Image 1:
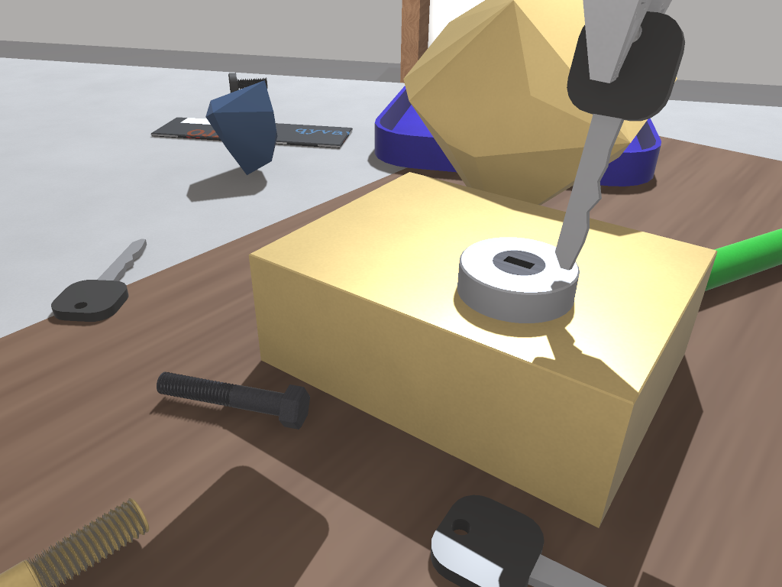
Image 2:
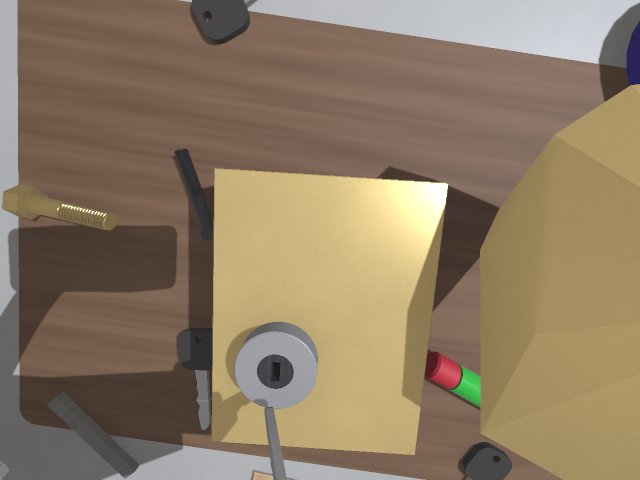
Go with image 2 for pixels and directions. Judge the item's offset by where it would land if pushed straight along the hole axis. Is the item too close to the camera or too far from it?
Too far
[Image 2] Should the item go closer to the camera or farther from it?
Closer
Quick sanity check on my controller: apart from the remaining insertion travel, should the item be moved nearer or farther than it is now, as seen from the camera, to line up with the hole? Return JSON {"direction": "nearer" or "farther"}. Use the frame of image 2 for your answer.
{"direction": "nearer"}
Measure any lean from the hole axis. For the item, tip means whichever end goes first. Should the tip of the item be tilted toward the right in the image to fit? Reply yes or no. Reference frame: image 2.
yes
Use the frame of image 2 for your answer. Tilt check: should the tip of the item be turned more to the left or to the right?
right
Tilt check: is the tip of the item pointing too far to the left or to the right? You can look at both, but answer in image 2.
left
